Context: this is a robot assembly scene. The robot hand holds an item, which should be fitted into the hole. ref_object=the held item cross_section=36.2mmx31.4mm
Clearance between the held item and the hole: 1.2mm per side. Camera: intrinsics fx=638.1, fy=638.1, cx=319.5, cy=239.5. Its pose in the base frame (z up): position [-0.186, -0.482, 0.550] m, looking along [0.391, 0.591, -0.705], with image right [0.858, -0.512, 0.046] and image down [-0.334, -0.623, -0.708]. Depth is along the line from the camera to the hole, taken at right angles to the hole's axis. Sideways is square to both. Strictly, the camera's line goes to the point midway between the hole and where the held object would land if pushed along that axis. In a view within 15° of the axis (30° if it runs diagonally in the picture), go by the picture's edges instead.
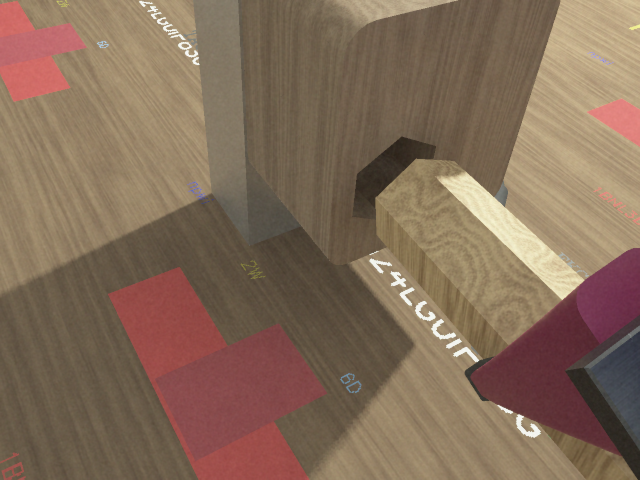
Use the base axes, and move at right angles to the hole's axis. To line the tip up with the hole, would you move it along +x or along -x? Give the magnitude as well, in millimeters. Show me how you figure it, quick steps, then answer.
Move down in the image ≈ 0.8 mm, along [-0.77, 0.00, -0.64]
Move farther from the camera ≈ 0.9 mm, along [0.64, 0.00, -0.77]
x: 0.8 × -0.77 + 0.9 × 0.64 = 0.0 mm
Answer: 0.0 mm
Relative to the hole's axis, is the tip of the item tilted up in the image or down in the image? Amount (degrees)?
Up, 1 degree
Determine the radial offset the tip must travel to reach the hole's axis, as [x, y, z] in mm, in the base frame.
[0.0, 0.0, -1.2]
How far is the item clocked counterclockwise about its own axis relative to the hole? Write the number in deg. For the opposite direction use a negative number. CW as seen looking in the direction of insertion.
9
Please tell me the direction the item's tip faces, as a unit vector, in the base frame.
[0.03, 1.00, 0.00]
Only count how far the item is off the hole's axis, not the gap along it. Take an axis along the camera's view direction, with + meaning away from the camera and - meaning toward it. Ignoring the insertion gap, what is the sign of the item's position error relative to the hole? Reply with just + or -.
-
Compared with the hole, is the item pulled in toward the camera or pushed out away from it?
Pulled in
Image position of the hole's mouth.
(394, 181)
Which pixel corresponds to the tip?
(414, 198)
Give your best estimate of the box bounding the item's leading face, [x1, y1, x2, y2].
[375, 159, 453, 234]
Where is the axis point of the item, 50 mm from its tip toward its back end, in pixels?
(512, 298)
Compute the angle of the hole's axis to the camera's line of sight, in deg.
54 degrees
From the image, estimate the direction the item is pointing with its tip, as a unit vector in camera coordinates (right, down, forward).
[-0.48, -0.63, 0.60]
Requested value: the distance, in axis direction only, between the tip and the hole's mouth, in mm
11.8 mm
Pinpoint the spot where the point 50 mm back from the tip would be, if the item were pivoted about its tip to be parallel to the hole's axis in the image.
(516, 296)
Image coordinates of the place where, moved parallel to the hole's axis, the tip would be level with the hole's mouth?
(394, 178)
